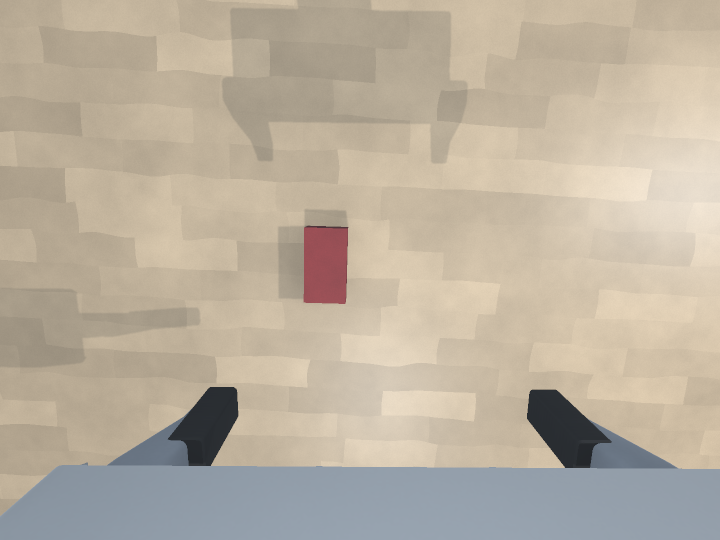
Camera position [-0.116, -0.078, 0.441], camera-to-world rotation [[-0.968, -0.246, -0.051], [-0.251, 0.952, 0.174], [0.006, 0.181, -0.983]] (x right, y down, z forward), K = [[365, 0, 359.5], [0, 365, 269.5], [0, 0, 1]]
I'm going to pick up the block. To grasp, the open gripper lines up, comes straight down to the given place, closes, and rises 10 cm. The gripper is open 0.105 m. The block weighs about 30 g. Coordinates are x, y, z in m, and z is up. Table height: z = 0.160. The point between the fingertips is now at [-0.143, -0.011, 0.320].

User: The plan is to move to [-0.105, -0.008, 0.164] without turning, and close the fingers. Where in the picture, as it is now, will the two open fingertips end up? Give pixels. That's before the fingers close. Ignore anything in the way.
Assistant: [254, 286] and [389, 288]

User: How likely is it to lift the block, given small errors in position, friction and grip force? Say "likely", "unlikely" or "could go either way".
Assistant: likely
